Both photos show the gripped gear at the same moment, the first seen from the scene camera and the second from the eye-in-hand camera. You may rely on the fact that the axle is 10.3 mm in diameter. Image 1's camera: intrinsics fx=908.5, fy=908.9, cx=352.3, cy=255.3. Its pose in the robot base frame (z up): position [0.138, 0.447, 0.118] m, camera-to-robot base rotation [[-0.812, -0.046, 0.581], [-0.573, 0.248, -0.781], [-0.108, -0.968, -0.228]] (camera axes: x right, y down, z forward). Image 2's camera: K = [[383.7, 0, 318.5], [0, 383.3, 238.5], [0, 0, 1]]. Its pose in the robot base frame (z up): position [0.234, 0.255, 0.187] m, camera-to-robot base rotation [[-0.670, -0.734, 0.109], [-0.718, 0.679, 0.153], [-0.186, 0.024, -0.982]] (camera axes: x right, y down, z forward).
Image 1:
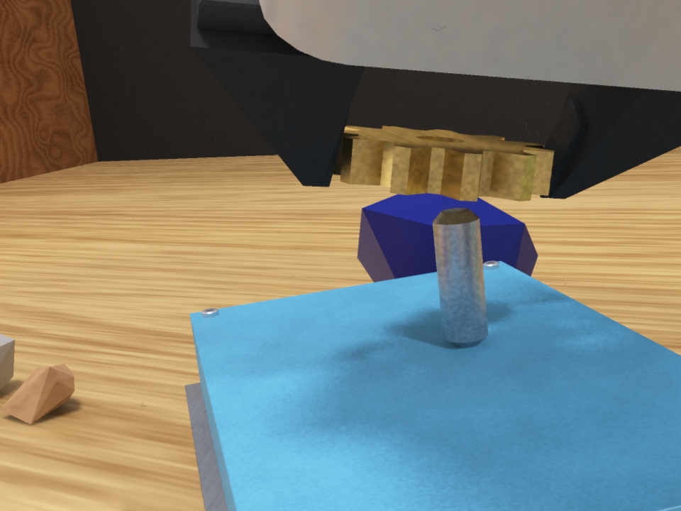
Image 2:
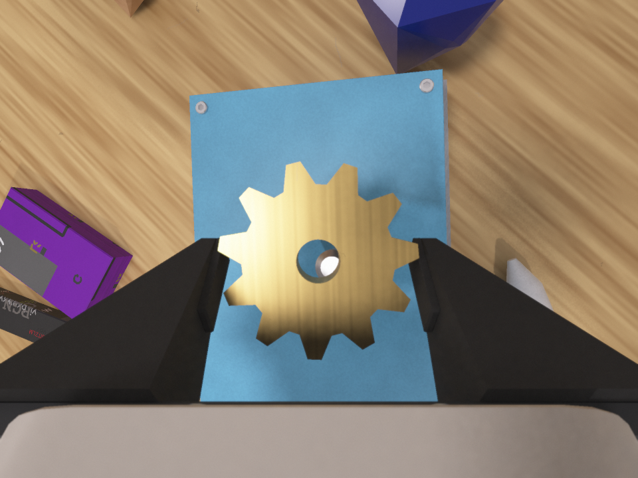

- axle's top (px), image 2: (331, 267)
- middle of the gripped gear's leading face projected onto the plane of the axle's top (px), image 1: (439, 210)
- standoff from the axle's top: 6.6 mm
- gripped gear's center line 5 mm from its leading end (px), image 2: (318, 259)
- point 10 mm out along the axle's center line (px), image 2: (325, 271)
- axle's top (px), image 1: (455, 210)
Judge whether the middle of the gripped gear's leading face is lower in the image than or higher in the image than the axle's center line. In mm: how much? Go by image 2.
3.4 mm higher
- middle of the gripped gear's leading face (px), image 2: (318, 257)
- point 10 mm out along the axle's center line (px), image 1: (451, 165)
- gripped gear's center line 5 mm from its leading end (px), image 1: (438, 158)
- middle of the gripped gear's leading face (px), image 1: (436, 181)
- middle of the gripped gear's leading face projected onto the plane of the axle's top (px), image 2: (322, 255)
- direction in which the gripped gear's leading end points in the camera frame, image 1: [-0.08, 0.97, 0.23]
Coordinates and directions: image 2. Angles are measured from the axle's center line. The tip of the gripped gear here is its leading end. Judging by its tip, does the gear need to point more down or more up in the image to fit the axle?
down
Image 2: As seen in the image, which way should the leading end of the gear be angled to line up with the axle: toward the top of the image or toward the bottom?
bottom
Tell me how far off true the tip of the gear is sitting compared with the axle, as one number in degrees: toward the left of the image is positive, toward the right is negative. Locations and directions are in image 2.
11°
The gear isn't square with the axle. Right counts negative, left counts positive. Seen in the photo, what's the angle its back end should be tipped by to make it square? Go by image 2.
11°
